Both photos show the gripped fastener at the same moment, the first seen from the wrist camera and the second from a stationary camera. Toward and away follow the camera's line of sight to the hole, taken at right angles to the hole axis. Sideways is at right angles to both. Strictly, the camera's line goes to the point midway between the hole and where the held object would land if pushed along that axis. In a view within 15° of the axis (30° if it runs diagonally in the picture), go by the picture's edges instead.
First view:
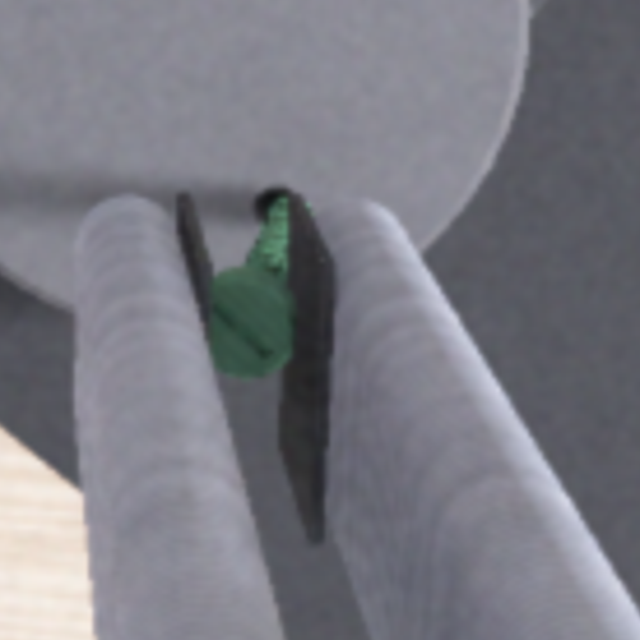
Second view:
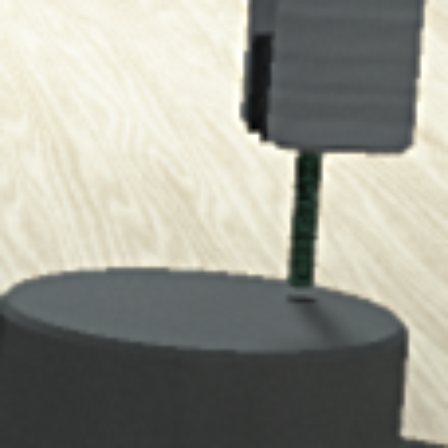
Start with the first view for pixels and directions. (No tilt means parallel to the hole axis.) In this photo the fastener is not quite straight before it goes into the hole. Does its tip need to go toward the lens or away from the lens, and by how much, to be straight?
Toward the lens, 11.3°
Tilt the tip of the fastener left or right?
Left
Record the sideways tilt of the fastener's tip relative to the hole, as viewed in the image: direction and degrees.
Right, 13.0°
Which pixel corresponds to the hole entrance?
(277, 209)
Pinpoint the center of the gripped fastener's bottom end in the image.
(293, 217)
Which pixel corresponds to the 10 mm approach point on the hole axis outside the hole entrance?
(296, 252)
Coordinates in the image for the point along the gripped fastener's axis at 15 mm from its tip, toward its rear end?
(269, 269)
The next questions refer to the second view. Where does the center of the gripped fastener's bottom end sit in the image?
(300, 282)
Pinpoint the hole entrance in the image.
(301, 299)
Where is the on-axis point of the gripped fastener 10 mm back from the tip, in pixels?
(304, 219)
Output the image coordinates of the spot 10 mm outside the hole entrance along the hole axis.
(306, 229)
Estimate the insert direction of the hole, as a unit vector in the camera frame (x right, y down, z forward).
[-0.07, 0.99, 0.12]
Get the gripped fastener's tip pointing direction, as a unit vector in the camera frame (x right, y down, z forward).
[-0.06, 0.91, 0.41]
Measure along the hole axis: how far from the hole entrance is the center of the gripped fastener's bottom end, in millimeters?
2.2 mm
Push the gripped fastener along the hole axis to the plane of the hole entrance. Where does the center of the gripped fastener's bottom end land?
(299, 298)
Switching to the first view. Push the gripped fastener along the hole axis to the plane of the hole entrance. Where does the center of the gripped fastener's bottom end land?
(288, 208)
